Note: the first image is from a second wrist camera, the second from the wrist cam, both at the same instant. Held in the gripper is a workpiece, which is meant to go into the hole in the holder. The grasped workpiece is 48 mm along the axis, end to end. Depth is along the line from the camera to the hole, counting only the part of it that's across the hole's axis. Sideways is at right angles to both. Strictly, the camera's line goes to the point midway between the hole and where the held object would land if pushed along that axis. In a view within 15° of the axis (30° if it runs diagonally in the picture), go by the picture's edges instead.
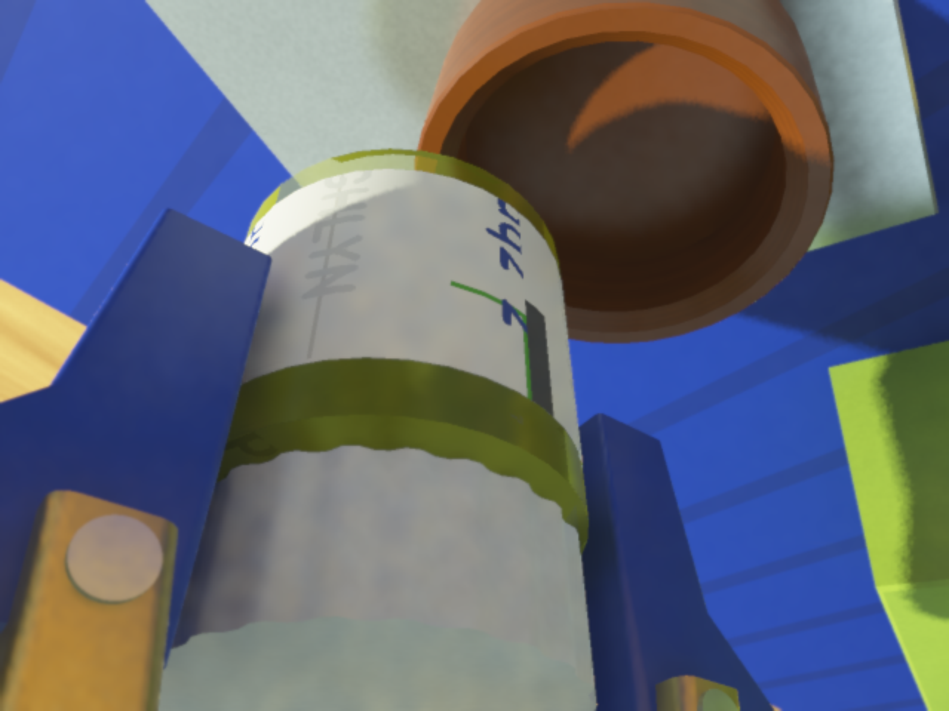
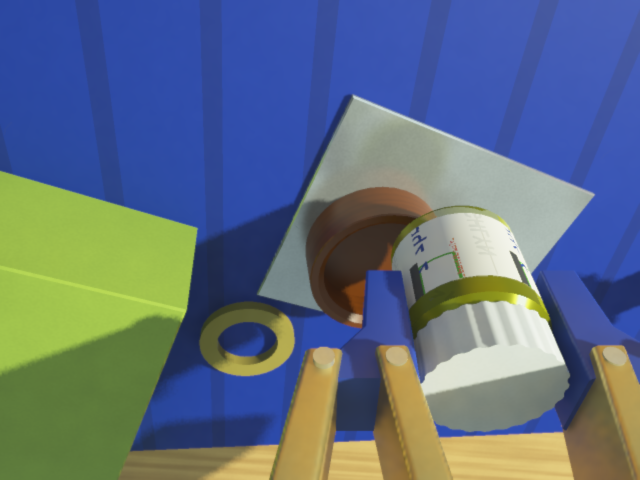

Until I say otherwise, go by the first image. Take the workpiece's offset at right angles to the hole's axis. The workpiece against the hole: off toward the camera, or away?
away

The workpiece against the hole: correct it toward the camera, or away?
toward the camera

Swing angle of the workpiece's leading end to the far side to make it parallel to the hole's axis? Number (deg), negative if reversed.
-1.0

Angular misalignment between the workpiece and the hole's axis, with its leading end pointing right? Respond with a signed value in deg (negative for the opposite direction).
-8.0

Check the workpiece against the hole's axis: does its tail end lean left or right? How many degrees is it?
right, 8.0°

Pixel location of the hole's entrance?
[613, 207]

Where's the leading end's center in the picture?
[404, 270]

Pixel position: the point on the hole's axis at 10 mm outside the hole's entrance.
[611, 264]

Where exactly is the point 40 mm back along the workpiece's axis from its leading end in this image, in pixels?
[377, 604]

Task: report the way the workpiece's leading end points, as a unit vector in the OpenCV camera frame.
[-0.01, -0.74, 0.67]

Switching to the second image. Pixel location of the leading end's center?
[450, 249]

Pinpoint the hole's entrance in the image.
[383, 276]

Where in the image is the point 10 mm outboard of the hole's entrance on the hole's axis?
[390, 296]

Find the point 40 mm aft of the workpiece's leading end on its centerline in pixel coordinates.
[483, 361]

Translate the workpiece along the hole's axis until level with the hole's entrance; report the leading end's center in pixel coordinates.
[440, 230]

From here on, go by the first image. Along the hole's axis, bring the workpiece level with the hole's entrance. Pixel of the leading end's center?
[419, 216]

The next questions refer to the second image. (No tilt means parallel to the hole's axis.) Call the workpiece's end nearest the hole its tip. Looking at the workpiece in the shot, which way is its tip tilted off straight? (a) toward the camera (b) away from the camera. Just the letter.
a

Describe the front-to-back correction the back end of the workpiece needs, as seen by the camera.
Leaning toward the camera
